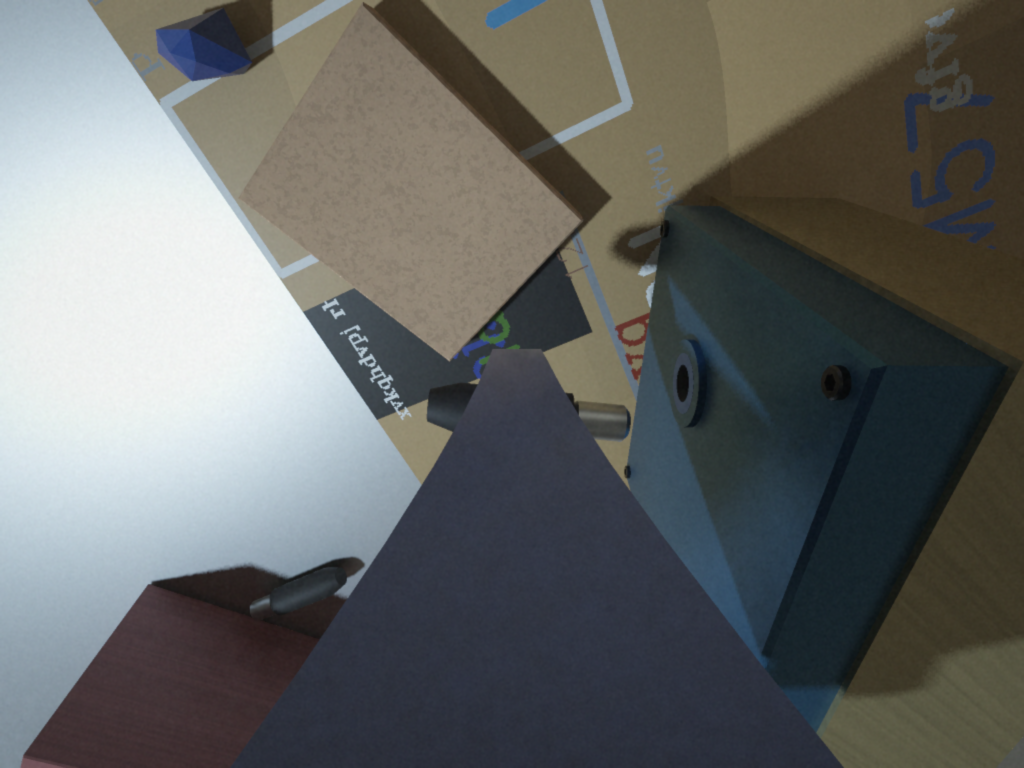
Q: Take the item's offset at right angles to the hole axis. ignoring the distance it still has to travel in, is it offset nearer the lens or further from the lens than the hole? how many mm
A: nearer the lens, 1.8 mm
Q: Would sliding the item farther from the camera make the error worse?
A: No
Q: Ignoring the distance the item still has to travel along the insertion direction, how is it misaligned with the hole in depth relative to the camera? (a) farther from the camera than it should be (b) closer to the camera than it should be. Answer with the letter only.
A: b
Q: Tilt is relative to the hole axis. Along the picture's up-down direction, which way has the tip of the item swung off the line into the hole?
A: Downward
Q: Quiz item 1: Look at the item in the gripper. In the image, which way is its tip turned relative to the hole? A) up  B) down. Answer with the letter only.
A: B
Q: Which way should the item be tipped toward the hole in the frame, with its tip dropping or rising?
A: rising
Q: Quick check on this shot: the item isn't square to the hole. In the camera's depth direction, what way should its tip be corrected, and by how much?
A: Toward the camera, 3°
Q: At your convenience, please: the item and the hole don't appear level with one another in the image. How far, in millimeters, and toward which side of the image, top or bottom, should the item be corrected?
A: Toward the top, 10.0 mm
